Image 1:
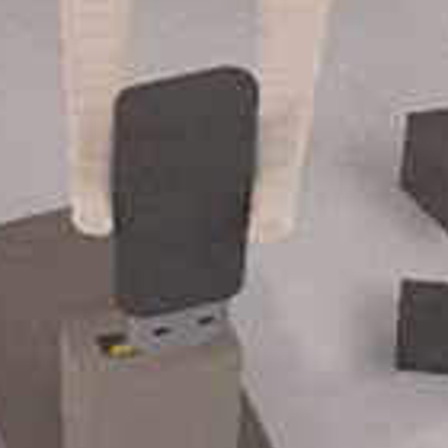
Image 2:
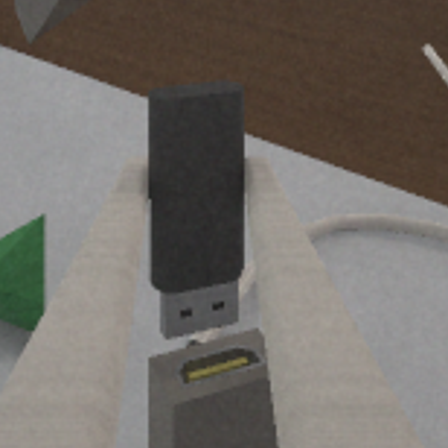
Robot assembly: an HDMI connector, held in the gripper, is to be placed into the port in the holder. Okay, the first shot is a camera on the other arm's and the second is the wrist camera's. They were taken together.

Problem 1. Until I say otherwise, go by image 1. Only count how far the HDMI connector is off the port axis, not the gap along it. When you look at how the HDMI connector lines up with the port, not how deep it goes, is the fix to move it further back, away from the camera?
Yes

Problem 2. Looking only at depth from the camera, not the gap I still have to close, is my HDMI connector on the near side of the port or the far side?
It's on the near side.

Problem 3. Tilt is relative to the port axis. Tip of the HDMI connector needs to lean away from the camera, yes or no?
No

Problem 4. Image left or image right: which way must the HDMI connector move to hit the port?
Image left

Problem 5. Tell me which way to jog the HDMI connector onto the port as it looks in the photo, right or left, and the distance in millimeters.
Left, 4 millimeters

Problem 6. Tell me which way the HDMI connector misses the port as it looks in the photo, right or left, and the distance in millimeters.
Right, 4 millimeters
